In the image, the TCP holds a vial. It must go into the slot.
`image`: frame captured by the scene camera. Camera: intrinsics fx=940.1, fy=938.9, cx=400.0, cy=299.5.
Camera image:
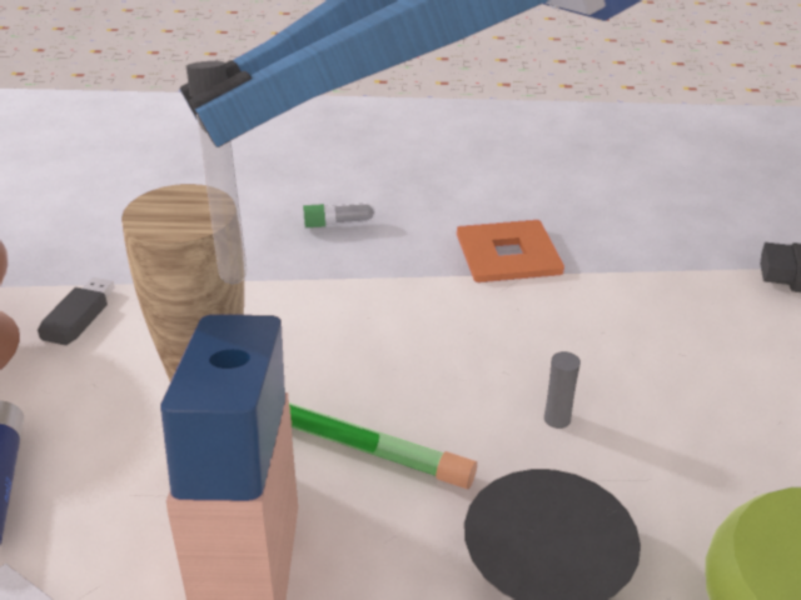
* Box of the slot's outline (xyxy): [209, 349, 250, 368]
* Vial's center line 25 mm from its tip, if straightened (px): [228, 205]
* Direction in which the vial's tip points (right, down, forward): [0.05, 0.91, 0.42]
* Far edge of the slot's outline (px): [229, 349]
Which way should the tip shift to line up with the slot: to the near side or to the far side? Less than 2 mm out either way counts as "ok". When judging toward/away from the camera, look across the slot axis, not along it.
Near side
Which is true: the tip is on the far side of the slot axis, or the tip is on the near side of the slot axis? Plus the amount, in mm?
10.6 mm to the far side
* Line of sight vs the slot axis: 61°
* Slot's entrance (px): [229, 358]
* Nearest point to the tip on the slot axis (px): [224, 297]
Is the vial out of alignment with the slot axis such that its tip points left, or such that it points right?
Right
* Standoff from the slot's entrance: 20.5 mm
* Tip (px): [234, 282]
